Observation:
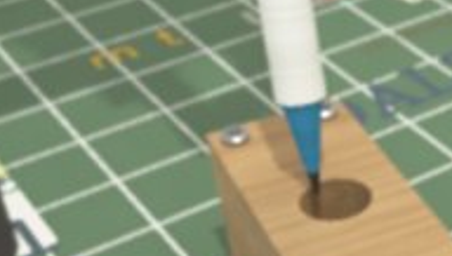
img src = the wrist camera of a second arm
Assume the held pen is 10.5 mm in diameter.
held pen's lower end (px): [316, 194]
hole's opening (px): [335, 199]
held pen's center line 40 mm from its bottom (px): [286, 13]
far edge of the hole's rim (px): [332, 179]
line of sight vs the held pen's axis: 70°
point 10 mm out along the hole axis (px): [330, 161]
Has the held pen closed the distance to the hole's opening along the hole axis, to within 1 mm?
yes
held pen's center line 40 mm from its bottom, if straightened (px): [291, 30]
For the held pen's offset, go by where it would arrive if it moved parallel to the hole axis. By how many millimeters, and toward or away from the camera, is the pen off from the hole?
2.6 mm away from the camera.
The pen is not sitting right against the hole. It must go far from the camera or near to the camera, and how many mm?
Near to the camera, by 2.6 mm.
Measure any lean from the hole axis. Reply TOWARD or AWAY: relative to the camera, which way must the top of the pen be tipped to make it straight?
TOWARD
